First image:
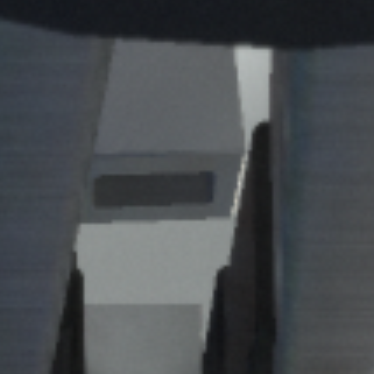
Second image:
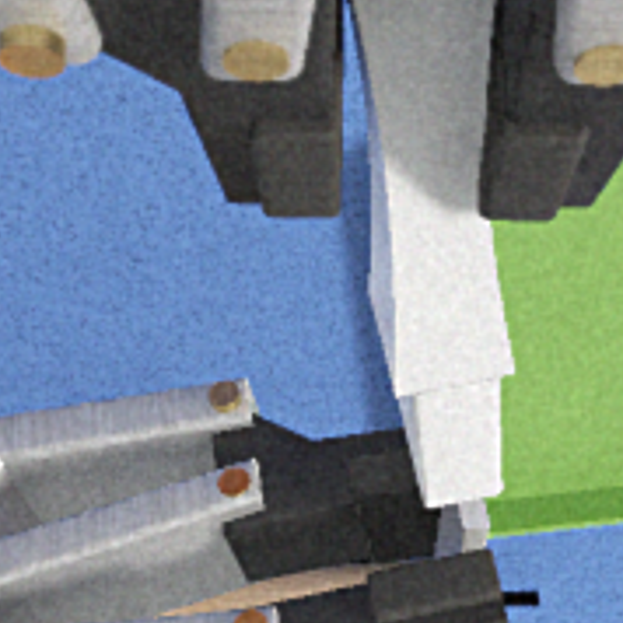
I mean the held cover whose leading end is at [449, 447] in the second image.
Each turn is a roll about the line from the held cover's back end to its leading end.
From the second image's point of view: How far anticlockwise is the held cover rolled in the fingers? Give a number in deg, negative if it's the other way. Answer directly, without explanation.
10
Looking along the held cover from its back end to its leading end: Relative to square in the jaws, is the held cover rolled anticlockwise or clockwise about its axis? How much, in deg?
10 degrees anticlockwise
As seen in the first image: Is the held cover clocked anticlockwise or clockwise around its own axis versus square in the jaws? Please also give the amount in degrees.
10 degrees clockwise
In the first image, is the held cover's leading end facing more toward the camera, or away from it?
Toward
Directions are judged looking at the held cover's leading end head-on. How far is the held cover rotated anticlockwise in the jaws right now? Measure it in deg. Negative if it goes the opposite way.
-10
